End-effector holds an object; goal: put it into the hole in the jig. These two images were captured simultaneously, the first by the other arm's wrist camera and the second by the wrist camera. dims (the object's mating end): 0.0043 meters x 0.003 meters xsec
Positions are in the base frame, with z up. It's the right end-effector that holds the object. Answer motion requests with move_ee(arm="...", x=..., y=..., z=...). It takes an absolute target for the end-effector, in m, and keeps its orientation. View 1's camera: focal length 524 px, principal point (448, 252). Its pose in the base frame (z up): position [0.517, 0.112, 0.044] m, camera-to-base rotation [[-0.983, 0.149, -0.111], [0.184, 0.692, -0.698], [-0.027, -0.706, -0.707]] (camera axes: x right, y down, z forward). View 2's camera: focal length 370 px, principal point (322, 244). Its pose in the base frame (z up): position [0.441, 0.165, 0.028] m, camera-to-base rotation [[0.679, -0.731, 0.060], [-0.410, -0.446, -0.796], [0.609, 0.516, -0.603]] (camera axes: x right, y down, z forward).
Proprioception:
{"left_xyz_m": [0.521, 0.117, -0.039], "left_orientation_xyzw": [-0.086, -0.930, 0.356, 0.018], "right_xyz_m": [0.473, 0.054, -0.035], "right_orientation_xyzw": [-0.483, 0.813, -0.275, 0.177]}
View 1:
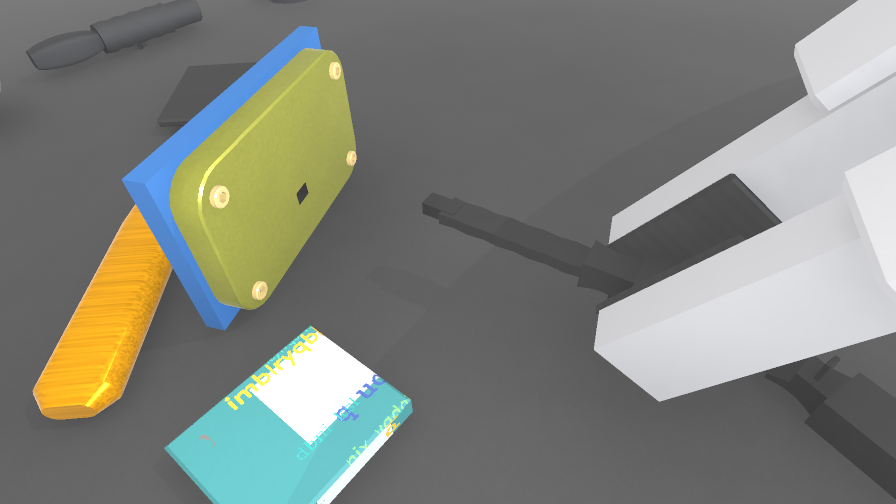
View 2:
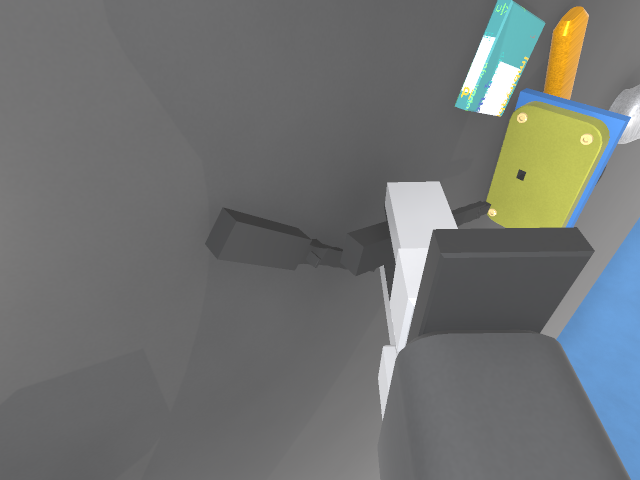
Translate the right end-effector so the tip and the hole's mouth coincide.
move_ee(arm="right", x=0.501, y=0.039, z=-0.039)
